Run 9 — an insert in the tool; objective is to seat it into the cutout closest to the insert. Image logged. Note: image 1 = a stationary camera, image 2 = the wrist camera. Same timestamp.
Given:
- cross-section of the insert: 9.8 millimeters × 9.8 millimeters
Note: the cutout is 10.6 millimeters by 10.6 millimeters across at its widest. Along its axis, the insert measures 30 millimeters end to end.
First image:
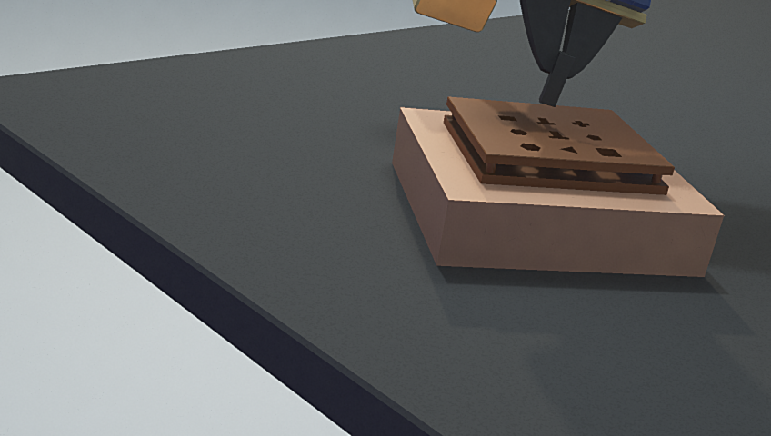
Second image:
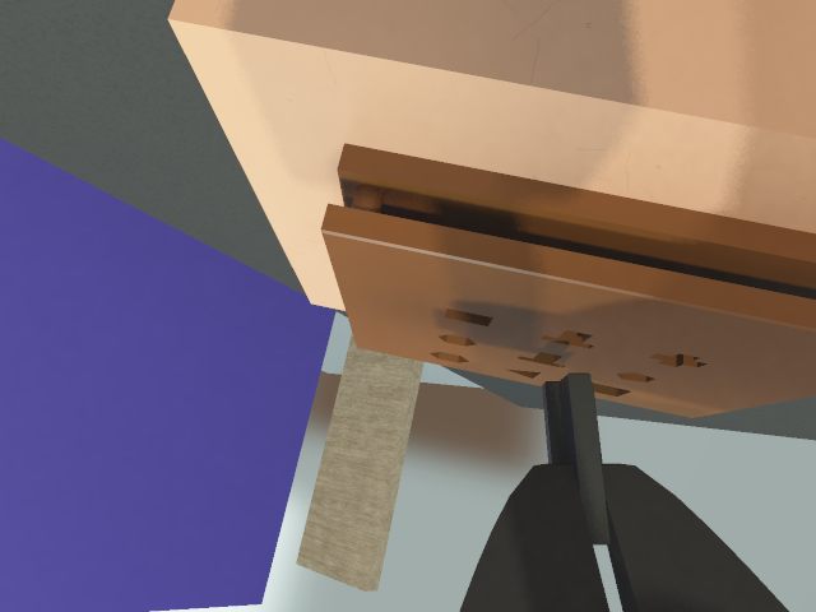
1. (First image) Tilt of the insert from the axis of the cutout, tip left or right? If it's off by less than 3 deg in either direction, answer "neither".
left
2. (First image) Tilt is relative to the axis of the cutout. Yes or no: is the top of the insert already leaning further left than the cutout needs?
no
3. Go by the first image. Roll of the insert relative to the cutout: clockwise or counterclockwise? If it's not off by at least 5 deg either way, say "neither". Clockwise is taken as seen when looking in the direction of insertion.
neither
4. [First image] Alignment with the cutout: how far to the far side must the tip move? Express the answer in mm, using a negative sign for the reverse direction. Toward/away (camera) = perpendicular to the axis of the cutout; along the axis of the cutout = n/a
-4.3
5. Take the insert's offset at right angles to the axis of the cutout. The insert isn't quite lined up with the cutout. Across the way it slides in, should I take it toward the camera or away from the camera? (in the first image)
toward
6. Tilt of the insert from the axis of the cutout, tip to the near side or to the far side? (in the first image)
near side
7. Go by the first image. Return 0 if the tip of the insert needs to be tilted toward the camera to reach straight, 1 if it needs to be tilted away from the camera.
1
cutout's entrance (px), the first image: [544, 121]
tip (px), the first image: [544, 102]
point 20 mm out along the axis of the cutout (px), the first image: [551, 88]
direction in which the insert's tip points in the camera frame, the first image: [-0.32, 0.89, 0.31]
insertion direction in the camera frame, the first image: [-0.14, 0.90, 0.42]
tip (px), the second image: [571, 378]
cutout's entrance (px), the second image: [571, 339]
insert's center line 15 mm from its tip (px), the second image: [579, 456]
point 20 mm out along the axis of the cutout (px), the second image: [559, 433]
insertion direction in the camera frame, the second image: [0.21, -0.94, 0.28]
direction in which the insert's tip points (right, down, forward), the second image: [0.00, -0.94, 0.35]
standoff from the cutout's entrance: 9.4 mm
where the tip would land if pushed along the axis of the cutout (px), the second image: [577, 333]
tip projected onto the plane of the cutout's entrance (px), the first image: [541, 118]
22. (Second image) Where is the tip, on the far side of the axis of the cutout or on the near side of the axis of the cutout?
near side
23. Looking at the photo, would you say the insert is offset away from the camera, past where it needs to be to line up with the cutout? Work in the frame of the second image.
No
